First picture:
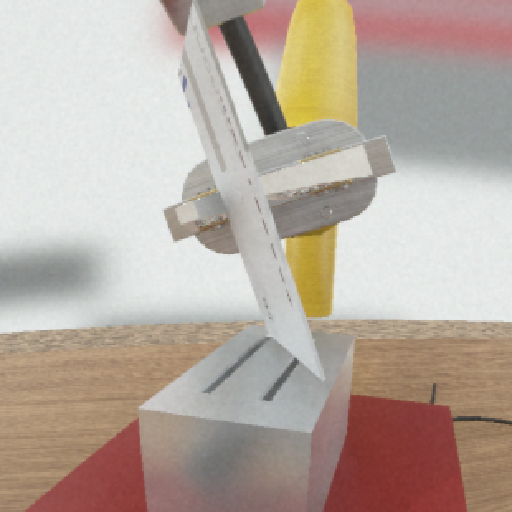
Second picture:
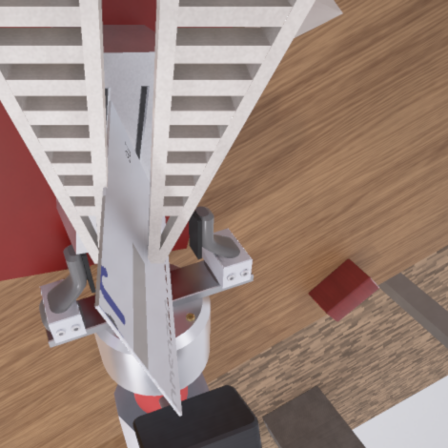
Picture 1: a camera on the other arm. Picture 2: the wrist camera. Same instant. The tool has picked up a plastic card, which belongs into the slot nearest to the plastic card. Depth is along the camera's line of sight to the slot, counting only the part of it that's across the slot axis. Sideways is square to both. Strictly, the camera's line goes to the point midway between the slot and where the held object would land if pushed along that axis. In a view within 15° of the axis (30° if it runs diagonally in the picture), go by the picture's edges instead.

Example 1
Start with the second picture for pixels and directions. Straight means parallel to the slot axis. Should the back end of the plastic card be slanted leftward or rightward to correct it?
It should be slanted rightward.
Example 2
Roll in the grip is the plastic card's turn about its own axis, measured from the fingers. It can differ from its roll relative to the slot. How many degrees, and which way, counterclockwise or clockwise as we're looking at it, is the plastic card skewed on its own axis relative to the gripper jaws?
23 degrees counterclockwise
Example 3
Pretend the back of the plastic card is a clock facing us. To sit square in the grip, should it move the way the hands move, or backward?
It should move the way the hands move, 23°.
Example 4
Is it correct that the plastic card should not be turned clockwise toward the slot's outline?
No
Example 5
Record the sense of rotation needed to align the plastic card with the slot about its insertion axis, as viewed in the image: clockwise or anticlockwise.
clockwise
